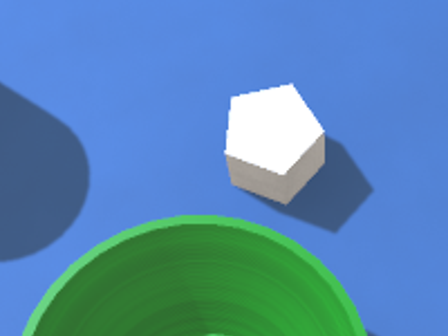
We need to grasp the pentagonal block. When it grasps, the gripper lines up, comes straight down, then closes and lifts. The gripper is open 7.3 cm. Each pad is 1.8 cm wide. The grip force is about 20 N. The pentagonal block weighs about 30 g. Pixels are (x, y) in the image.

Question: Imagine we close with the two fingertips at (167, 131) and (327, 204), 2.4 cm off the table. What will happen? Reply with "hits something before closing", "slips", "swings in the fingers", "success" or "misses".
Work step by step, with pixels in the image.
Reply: Way in: clear.
The fingers overlap it by 0.8 cm from their tips.
Width at the pads: 3.0 cm
Once gripped, the pads press on it about 20° from head-on.
Weight: about 30 g
Center of mass: (273, 144), 1.4 cm horizontally from the middle of where it's gripped
The pads can hold that.
Answer: success
